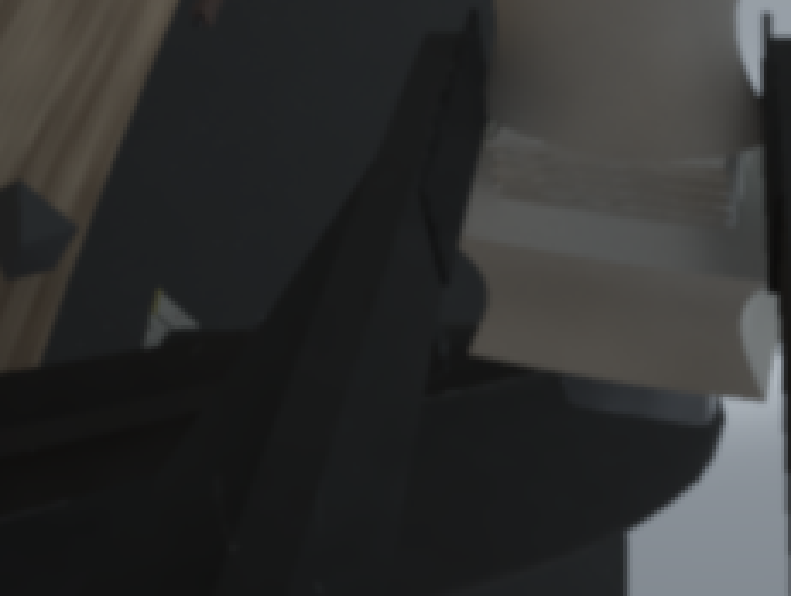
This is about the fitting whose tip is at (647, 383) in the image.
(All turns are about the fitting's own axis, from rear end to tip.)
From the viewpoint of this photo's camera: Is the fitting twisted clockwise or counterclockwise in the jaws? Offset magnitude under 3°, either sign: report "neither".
Clockwise
